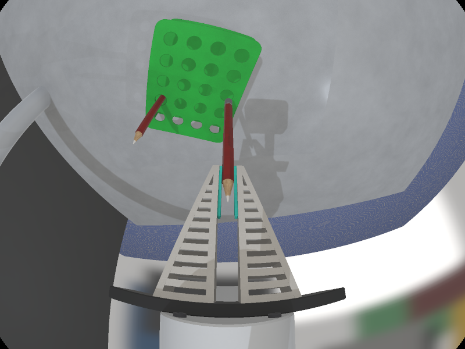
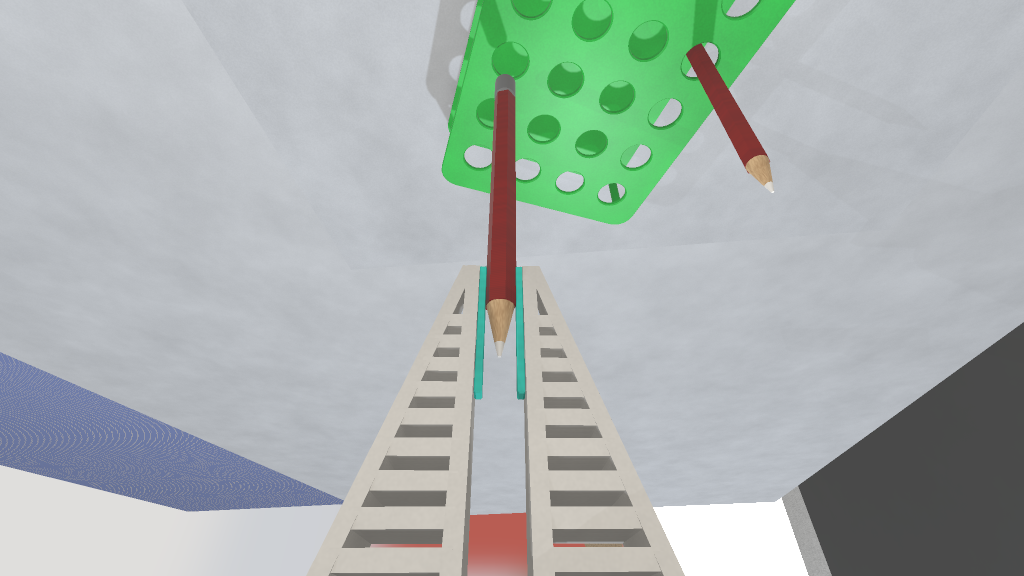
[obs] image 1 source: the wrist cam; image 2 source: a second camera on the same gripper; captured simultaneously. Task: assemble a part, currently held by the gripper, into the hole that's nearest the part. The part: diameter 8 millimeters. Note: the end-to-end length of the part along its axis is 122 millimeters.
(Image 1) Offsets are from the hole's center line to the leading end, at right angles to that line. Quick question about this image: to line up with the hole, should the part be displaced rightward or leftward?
It should be displaced leftward.
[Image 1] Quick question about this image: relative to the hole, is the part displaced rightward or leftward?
It's displaced rightward.
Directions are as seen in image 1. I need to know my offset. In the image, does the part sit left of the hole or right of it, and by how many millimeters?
Right of it, 2.1 mm
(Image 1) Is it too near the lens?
Yes
